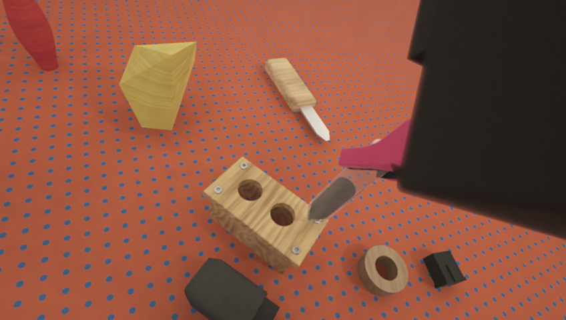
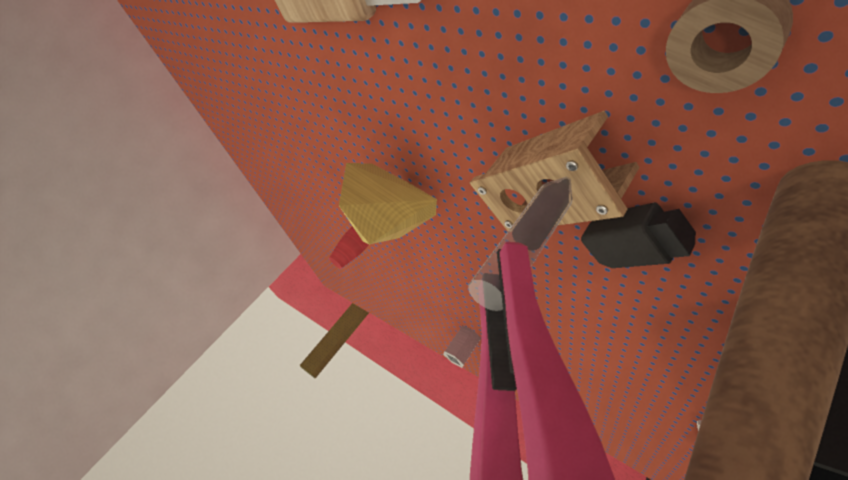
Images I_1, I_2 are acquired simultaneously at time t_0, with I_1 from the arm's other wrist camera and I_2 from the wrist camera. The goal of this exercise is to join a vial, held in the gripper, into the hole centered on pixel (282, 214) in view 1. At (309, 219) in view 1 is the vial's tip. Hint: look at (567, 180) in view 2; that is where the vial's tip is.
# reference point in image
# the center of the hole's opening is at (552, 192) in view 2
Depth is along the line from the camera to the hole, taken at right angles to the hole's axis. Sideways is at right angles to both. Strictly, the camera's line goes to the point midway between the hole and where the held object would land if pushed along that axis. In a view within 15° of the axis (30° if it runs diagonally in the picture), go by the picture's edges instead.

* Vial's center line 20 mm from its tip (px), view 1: (328, 202)
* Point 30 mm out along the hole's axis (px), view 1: (298, 185)
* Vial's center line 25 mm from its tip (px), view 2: (539, 219)
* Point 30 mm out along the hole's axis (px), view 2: (515, 244)
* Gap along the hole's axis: 3 mm
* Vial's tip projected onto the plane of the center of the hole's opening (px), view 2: (570, 175)
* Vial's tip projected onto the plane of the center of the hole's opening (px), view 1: (307, 221)
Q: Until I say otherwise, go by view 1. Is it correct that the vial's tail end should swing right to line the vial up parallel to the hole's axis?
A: No
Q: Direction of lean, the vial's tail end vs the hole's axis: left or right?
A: Right
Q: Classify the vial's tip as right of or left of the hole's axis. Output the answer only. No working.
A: Right
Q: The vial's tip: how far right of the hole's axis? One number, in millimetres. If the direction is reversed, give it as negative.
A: 13
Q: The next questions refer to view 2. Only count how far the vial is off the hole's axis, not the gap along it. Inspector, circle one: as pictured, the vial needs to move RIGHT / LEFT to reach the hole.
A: Left
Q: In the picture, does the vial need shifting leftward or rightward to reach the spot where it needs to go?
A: It needs shifting leftward.
